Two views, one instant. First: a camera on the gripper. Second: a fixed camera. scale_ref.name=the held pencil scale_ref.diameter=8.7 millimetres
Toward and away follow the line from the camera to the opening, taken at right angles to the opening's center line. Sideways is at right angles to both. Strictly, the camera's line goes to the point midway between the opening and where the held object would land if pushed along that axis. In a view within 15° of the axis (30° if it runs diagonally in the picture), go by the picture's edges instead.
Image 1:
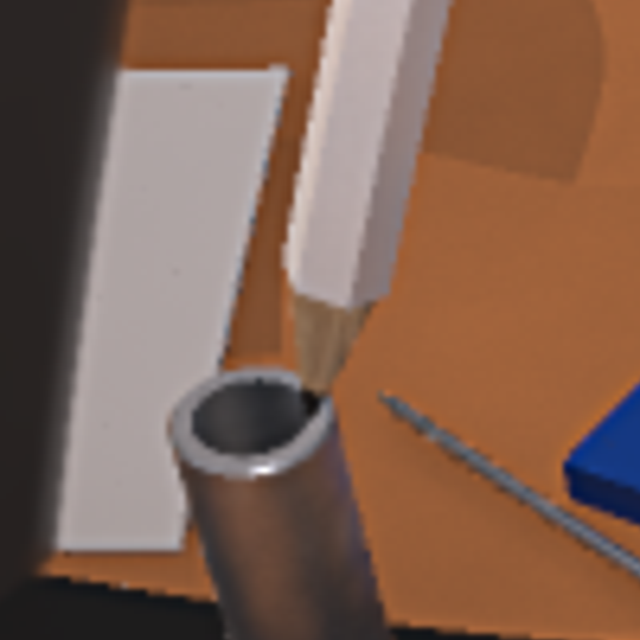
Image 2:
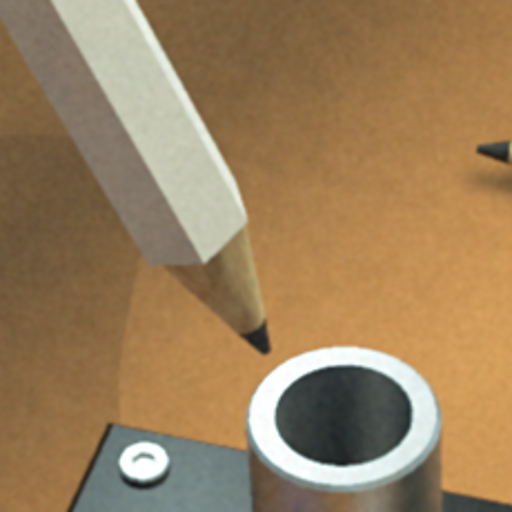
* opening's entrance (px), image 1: (250, 417)
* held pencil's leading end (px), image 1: (309, 416)
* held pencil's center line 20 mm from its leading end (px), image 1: (347, 216)
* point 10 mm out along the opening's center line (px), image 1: (226, 323)
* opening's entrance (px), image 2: (343, 414)
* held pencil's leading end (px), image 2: (265, 350)
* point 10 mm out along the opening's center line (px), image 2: (339, 316)
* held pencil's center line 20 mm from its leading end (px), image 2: (159, 166)
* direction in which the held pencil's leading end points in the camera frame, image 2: [0.37, 0.65, 0.67]
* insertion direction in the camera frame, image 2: [0.06, 0.72, 0.69]
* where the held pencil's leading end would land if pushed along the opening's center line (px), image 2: (267, 377)
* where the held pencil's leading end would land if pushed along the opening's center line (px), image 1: (315, 442)
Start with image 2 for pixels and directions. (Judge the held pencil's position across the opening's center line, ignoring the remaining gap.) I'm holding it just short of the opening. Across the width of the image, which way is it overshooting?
To the left.
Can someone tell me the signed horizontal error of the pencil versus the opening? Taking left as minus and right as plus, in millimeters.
-5.4 mm
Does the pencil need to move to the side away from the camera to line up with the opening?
No
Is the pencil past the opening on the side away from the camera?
Yes
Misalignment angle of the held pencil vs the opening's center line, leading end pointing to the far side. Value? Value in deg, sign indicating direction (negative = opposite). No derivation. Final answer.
2
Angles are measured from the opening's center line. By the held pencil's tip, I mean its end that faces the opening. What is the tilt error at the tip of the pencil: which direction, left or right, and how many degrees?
Right, 19°
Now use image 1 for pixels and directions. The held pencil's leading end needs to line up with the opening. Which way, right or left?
left
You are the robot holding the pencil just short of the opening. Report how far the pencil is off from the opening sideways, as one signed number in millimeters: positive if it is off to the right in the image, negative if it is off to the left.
+4.8 mm
